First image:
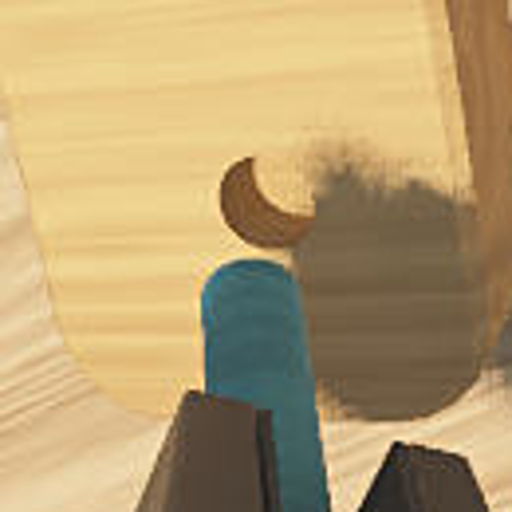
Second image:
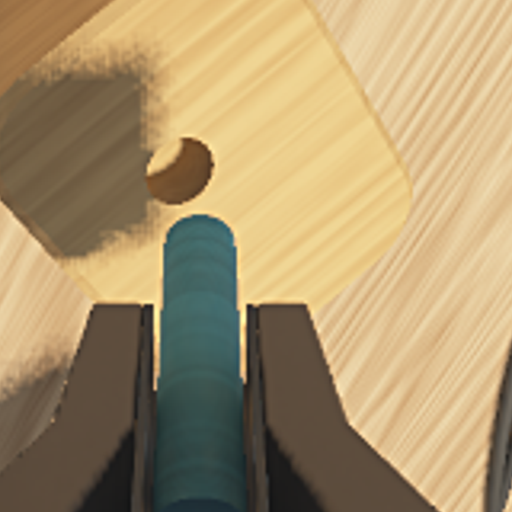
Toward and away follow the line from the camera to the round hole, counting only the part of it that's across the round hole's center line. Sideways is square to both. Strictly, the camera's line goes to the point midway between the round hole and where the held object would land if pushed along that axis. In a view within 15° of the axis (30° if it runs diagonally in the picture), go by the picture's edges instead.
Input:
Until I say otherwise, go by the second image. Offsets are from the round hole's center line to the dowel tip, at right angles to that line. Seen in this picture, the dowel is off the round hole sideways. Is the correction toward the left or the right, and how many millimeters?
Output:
Toward the right, 4.3 mm
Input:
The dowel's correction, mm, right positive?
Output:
4.3 mm
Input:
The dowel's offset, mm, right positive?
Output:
-4.3 mm
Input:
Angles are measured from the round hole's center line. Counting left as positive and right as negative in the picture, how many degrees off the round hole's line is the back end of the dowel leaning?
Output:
21°
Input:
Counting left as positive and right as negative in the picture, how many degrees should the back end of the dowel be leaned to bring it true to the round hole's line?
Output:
-21°
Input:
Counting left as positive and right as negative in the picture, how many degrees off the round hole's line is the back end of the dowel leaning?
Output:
21°
